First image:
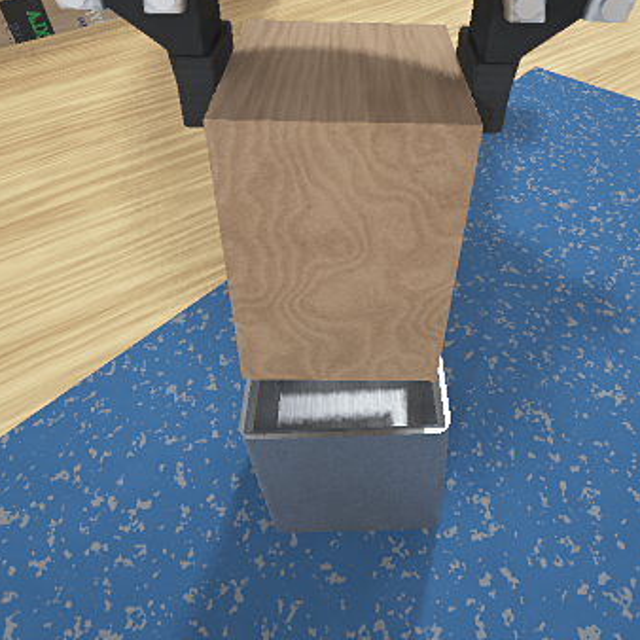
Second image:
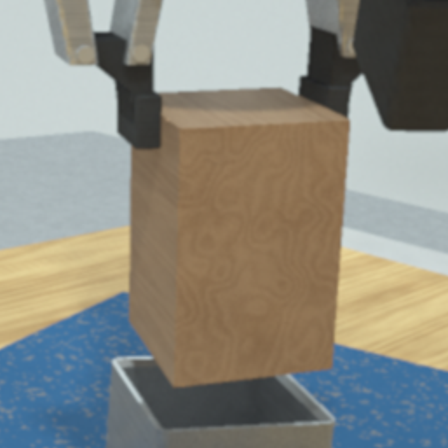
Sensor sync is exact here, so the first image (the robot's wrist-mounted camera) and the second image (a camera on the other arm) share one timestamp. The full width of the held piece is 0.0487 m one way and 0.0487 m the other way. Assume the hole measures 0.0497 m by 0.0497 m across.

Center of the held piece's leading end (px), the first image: (341, 306)
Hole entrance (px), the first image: (344, 344)
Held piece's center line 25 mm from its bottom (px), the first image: (342, 241)
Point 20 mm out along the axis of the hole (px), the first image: (340, 301)
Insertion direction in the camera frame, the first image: [0.05, 0.78, 0.63]
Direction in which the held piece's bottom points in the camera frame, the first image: [-0.03, 0.81, 0.59]
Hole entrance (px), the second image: (218, 388)
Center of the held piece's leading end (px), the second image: (225, 344)
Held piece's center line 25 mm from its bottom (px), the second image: (228, 268)
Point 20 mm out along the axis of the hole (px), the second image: (224, 328)
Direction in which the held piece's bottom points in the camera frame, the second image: [-0.01, 0.95, 0.31]
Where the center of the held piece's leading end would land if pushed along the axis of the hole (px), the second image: (220, 391)
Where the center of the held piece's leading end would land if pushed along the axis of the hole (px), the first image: (344, 339)
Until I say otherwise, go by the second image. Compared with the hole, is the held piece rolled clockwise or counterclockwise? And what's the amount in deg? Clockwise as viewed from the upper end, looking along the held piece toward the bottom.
0.0 degrees
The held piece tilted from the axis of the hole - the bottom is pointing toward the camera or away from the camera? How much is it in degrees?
4.3 degrees away
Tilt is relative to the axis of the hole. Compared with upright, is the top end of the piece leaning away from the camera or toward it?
toward
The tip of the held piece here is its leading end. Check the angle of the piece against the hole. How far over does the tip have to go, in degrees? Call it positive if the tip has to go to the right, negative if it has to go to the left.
-3.2°
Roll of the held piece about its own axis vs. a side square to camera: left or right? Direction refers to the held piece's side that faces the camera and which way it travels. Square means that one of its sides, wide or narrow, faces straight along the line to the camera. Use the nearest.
Right
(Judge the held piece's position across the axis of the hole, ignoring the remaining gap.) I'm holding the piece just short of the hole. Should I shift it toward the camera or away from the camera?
I should shift it away from the camera.
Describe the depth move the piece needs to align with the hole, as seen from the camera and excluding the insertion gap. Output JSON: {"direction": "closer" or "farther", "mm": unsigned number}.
{"direction": "farther", "mm": 1.8}
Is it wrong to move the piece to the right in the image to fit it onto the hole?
Yes
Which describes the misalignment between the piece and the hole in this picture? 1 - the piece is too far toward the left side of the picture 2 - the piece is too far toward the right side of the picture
2
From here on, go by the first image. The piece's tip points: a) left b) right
a
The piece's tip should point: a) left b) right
b
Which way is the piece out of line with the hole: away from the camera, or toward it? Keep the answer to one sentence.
It is out of line away from the camera.
